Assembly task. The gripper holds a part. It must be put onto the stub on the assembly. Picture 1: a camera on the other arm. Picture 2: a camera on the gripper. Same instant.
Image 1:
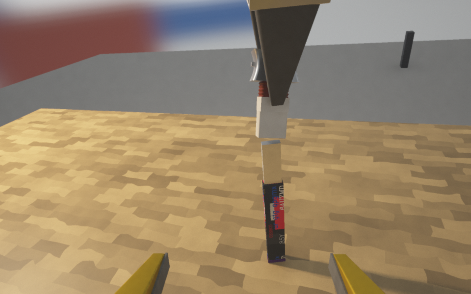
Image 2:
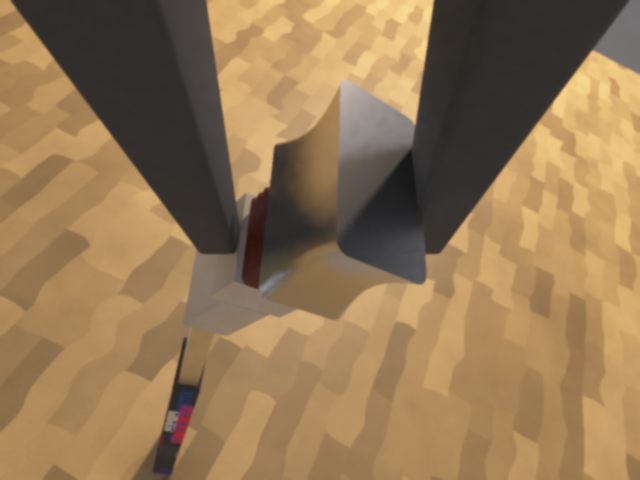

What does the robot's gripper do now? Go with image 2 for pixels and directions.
Swing the part's back end 20° left and 8° to the far side, pivoting on its lower end. Twist it 4° clockwise, as seen from its back end. Then guide it straight on.
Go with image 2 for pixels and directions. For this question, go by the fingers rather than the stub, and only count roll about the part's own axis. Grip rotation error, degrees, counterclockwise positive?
-3°
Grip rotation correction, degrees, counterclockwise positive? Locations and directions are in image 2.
+3°
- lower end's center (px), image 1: (270, 137)
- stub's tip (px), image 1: (270, 142)
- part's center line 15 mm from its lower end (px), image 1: (271, 117)
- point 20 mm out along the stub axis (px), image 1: (269, 118)
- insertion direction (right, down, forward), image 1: [0.10, 0.86, 0.50]
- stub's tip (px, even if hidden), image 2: (209, 300)
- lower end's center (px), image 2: (212, 291)
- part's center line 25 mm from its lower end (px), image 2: (265, 255)
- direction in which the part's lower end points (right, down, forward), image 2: [-0.60, 0.37, 0.71]
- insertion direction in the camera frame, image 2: [-0.31, 0.60, 0.74]
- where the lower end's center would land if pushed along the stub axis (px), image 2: (209, 300)
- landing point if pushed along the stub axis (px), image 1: (270, 142)
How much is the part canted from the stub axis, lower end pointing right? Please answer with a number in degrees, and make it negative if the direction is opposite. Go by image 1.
-6
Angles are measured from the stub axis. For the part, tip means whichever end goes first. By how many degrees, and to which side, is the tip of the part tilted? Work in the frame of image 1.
6° to the left
